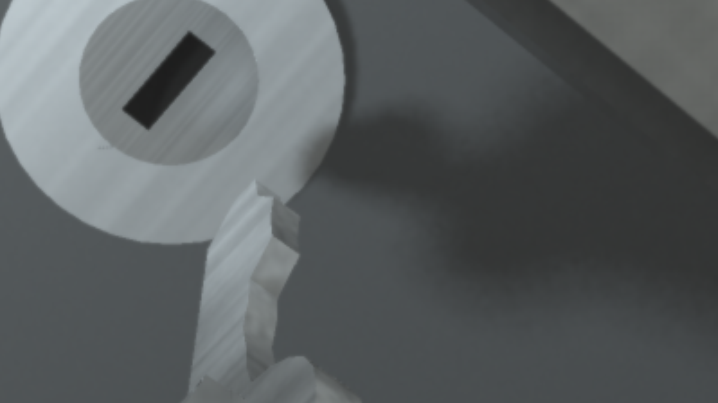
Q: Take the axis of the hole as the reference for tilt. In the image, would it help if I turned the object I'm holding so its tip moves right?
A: No
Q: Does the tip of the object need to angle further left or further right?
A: Further left
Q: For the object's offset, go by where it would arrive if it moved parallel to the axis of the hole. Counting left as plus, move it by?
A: 7.2 mm
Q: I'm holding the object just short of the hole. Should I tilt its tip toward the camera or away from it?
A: Away from the camera.
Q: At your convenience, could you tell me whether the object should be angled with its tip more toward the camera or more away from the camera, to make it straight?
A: Away
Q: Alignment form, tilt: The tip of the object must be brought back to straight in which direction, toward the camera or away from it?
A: The tip must be brought back 10° away from the camera.
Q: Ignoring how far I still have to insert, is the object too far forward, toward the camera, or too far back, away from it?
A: It's too far back.
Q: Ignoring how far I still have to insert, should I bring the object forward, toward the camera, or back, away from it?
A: I should bring it forward.
